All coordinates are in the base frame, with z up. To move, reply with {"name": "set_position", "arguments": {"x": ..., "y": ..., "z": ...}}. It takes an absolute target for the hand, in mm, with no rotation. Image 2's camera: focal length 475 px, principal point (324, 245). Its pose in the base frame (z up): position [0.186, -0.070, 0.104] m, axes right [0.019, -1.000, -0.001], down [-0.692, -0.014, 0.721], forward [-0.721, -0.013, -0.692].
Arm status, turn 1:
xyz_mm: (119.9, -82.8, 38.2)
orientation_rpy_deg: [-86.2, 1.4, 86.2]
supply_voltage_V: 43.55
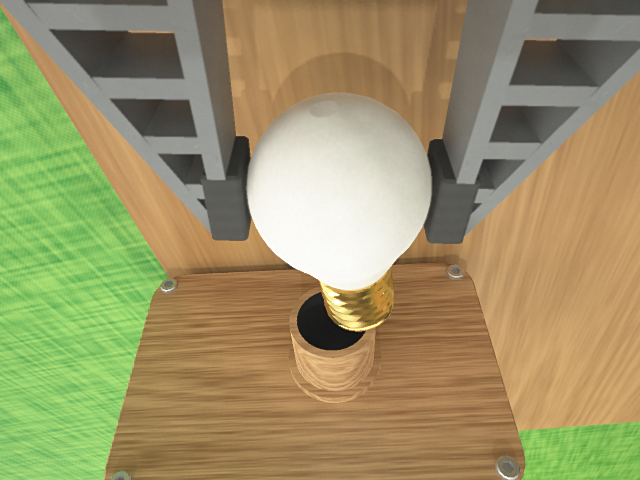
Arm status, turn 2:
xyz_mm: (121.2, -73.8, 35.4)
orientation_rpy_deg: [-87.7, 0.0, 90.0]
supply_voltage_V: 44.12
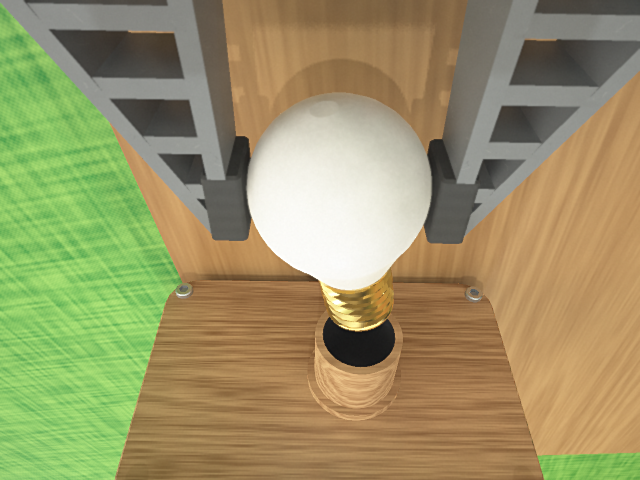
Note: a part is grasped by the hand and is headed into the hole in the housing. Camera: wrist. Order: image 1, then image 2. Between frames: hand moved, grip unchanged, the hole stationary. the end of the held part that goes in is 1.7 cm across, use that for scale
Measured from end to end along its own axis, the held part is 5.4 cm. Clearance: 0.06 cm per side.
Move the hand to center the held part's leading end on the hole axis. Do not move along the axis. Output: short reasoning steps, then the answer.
Now at (121.2, -73.8, 35.4)
Move by (0.0, -0.1, 3.7)
x: 121.2 + 0.0 = 121.2
y: -73.8 - 0.1 = -73.9
z: 35.4 + 3.7 = 39.1
Answer: {"name": "set_position", "arguments": {"x": 121.2, "y": -73.9, "z": 39.1}}
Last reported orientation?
[-87.7, 0.0, 90.0]
